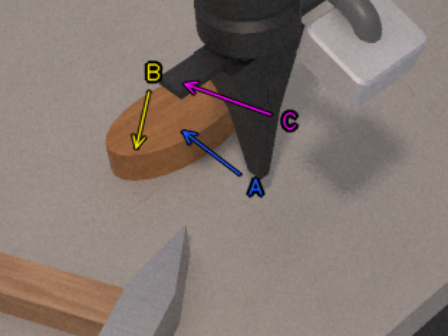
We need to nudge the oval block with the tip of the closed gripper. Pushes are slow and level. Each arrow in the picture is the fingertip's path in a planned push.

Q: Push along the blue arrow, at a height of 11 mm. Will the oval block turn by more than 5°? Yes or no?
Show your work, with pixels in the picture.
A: The push goes from (240, 174) to (183, 131).
In the picture, it goes mostly left.
The center of mass is at (177, 123).
The push's line passes through the center of mass.
Pushing left, through the center of mass, slides it with almost no turn.
Answer: No
